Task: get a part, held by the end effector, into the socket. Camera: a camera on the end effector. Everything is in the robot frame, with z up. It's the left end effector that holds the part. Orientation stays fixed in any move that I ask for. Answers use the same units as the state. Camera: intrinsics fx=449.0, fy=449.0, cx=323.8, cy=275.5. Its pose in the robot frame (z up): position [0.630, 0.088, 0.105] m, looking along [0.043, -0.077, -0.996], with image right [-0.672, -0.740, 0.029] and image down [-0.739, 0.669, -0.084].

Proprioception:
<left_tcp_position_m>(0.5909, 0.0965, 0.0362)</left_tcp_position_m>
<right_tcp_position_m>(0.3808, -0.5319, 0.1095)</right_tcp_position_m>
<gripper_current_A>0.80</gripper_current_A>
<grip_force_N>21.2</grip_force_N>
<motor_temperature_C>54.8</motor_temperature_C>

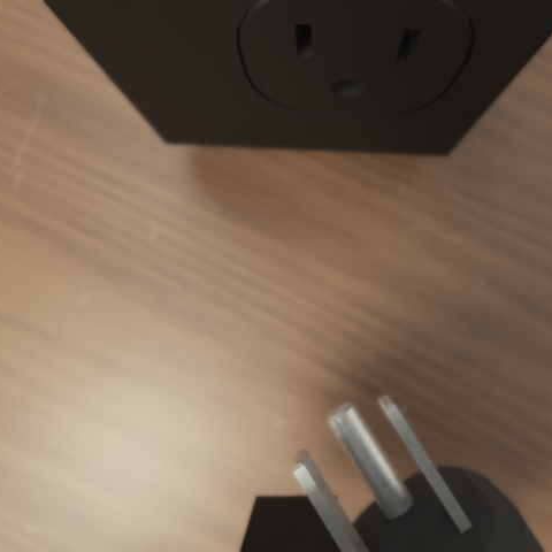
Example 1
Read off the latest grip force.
21.2 N
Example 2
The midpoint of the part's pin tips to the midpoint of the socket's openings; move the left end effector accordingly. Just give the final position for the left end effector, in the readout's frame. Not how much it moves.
(0.6248, 0.0637, 0.0406)
